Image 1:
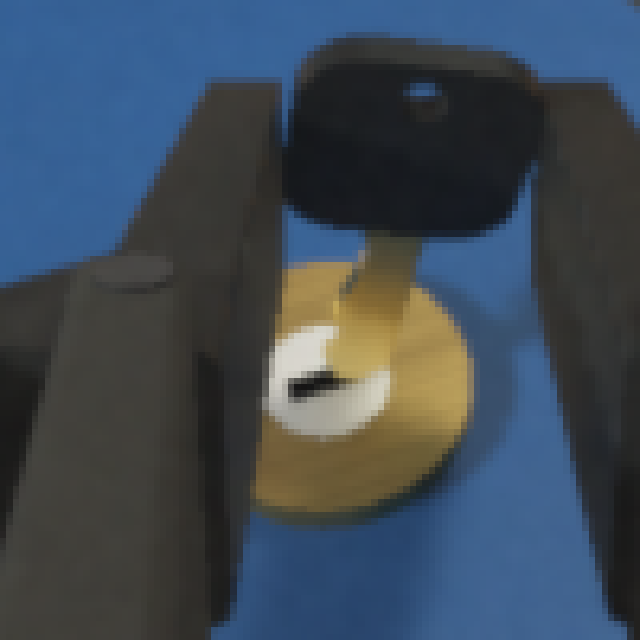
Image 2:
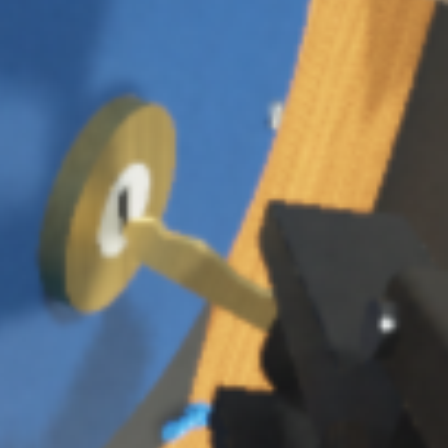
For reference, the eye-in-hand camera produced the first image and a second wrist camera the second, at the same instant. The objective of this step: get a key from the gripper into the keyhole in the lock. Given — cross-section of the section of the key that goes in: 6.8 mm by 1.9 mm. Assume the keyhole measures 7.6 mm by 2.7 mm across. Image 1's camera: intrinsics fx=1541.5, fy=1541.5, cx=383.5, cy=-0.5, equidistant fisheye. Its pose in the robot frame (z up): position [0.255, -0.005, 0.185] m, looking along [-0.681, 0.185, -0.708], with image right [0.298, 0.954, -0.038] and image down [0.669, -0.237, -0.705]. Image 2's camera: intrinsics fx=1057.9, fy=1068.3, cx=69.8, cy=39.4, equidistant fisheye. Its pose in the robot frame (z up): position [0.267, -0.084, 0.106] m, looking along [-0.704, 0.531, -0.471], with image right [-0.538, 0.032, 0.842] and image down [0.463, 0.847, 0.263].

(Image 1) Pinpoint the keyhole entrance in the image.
[324, 380]
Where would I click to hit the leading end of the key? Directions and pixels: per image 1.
[349, 371]
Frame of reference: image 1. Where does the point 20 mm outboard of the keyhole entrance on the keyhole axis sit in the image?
[309, 266]
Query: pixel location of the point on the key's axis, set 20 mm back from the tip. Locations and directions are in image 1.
[383, 244]
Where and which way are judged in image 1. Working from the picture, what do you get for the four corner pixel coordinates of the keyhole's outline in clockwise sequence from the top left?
[284, 380], [357, 359], [365, 380], [292, 403]
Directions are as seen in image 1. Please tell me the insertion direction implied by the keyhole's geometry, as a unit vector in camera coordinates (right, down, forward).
[0.04, 0.70, 0.71]
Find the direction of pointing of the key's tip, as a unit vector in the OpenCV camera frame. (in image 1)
[-0.17, 0.74, 0.65]
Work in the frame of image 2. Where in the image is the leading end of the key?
[127, 225]
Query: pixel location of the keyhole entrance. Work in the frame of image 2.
[124, 210]
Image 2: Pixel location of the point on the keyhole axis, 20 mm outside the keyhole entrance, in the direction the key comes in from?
[262, 262]
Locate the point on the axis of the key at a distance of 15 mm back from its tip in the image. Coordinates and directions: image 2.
[225, 281]
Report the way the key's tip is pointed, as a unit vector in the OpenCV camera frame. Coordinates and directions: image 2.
[-0.83, -0.44, 0.34]
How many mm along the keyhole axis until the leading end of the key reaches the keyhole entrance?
0.4 mm
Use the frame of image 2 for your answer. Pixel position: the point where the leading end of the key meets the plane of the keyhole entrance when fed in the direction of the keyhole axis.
[124, 224]
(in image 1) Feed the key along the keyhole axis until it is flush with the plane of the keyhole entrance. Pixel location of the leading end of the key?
[349, 373]
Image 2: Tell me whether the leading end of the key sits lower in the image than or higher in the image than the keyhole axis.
Lower
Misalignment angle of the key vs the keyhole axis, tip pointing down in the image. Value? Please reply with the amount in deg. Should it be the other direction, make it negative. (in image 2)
-8
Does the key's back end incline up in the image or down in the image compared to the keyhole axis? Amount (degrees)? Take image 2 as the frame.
Down, 8°
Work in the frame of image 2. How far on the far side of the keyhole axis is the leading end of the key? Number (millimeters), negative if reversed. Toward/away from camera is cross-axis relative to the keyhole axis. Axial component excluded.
1.9
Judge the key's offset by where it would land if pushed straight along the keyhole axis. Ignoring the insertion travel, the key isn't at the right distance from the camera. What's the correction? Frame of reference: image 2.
Bring it closer to the camera.
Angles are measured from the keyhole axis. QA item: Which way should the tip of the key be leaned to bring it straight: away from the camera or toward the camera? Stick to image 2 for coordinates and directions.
The tip should be leaned 9° away from the camera.
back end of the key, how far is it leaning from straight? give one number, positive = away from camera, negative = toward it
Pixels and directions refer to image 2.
+9°
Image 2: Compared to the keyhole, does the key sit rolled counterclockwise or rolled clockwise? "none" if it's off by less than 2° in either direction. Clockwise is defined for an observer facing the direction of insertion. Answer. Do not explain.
Clockwise
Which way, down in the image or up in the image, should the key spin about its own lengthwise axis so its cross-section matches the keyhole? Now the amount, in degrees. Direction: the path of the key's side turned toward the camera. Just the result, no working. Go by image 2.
Down, 19°
